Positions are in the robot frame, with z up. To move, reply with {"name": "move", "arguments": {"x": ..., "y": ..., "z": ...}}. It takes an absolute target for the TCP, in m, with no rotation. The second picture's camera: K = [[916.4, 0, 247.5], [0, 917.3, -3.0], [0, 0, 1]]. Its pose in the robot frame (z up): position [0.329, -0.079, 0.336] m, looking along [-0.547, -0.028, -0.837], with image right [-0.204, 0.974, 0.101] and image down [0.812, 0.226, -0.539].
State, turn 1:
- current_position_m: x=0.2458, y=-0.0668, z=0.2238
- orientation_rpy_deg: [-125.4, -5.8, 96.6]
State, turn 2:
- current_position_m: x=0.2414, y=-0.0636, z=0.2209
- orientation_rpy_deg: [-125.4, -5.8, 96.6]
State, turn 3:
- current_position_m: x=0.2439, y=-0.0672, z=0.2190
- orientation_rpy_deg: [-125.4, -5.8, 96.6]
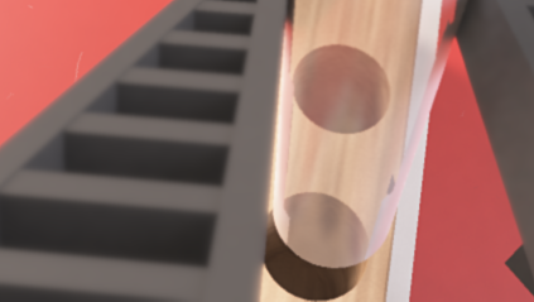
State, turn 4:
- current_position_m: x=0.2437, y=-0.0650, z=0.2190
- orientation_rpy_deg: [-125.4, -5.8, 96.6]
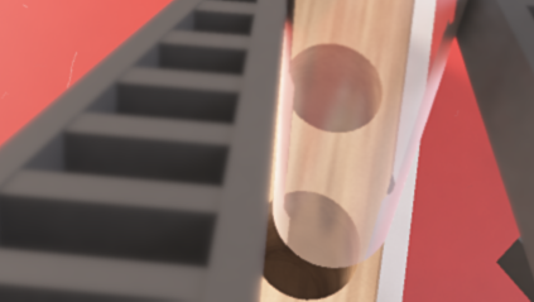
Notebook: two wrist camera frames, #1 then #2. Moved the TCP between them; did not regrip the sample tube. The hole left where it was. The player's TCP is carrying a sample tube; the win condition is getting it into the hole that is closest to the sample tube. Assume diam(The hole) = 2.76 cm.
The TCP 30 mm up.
{"name": "move", "arguments": {"x": 0.2437, "y": -0.0650, "z": 0.2490}}
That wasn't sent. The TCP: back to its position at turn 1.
{"name": "move", "arguments": {"x": 0.2458, "y": -0.0668, "z": 0.2238}}
